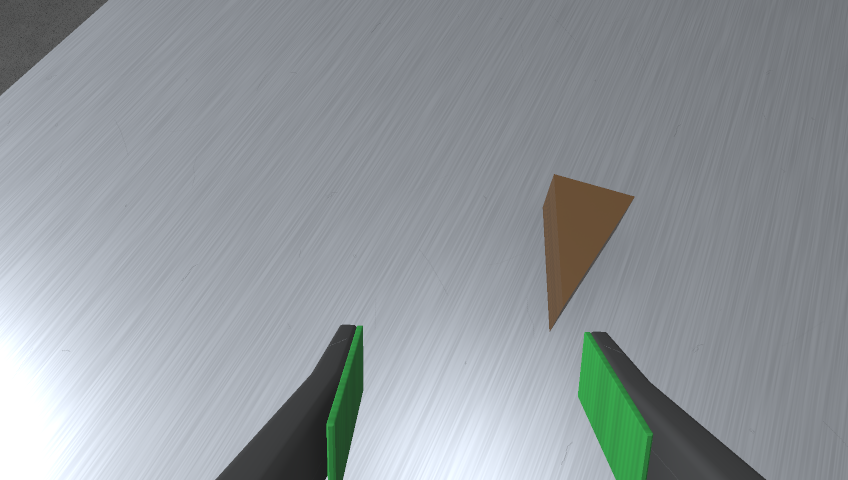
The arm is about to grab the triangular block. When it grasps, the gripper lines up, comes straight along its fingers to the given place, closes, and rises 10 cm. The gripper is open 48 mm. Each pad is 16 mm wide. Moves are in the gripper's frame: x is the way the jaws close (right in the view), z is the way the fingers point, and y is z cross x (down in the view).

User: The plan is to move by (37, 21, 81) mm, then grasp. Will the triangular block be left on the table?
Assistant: No

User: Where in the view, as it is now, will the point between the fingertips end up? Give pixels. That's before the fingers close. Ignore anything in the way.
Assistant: (556, 311)
